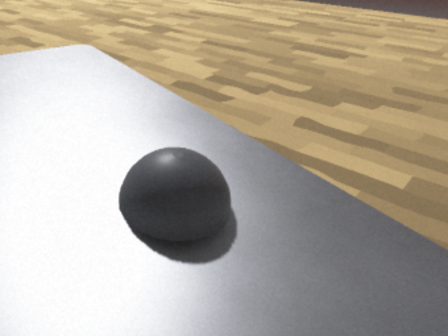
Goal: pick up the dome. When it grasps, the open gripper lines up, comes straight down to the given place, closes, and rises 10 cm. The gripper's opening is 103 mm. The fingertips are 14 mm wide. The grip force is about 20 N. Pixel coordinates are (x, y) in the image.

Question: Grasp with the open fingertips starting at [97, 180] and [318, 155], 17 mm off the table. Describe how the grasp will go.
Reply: It slips out of the fingers as they lift.
